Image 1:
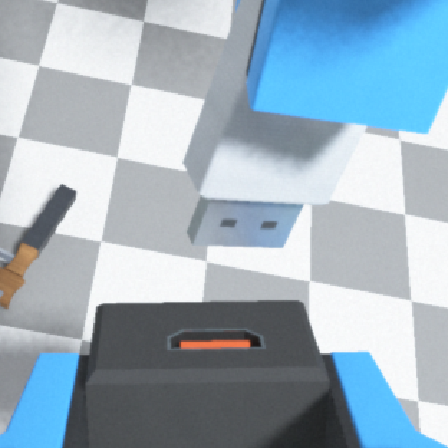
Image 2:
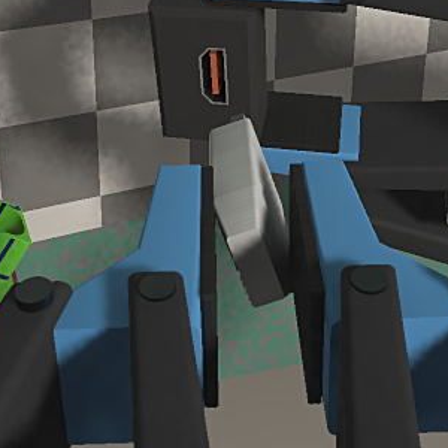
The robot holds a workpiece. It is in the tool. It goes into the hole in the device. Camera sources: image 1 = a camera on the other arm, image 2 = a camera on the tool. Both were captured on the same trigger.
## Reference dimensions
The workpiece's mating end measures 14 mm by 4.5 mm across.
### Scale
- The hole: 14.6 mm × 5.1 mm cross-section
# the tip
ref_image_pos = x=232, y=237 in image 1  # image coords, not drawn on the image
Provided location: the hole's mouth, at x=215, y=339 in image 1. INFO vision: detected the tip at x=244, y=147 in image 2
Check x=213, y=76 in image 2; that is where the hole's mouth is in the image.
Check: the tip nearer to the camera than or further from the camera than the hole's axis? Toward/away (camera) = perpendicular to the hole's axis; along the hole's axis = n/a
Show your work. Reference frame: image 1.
Image 1: tip at x=232, y=237, hole at x=215, y=339
Image 2: tip at x=244, y=147, hole at x=213, y=76
Let g be the gap along the axis, d the offset away from image 1's camera, and s the offset to the right in image 1
s ≈ 2.3 mm
In image 1 it looks 13.9 mm out along the axis: 0.84 g + 0.54 d - 0.01 s = 13.9
In image 2 it looks 9.7 mm across the axis (right is positive): -0.98 d - 0.2 s = 9.7
Solving: g = 23.2 mm, d = -10.4 mm
Final answer: Nearer
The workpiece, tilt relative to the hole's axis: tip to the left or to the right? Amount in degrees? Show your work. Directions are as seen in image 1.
Tip at x=232, y=237
10 mm back along its center line: x=257, y=179
If it were straight, that would be at x=234, y=170
The difference has a component of 23.2 px to the right
At about 7.58 px/mm, that's 23.2 / 7.58 = 3.1 mm
Its tail end leans asin(3.1 / 10) = 18° that way, so its tip points to the left
Final answer: 18° left
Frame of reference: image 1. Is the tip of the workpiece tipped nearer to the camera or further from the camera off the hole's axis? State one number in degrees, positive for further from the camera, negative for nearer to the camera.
10
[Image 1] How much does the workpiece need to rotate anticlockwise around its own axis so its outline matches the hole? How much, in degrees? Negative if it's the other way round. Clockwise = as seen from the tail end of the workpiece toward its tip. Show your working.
Across its tip, its midline runs from x=186, y=235 to x=276, y=239
Matched to the hole, that would run from x=184, y=225 to x=280, y=249
So it's rolled about 18° anticlockwise
Final answer: -18
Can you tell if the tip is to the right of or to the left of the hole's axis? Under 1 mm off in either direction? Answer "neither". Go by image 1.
Right
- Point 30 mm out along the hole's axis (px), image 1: x=217, y=165
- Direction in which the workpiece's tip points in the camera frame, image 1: [-0.28, 0.79, 0.54]
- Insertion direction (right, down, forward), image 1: [0.01, 0.92, 0.39]
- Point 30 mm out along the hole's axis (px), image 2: x=184, y=172
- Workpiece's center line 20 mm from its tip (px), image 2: x=249, y=198
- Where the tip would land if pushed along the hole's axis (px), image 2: x=260, y=74
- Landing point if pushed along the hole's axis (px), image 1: x=229, y=378
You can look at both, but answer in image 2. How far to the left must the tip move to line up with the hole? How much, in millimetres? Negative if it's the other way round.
9.9
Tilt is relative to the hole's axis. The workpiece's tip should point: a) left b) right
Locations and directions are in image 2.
b
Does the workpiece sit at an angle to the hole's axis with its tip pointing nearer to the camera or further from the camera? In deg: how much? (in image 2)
19° further
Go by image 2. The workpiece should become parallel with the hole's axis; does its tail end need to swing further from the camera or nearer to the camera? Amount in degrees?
19° further
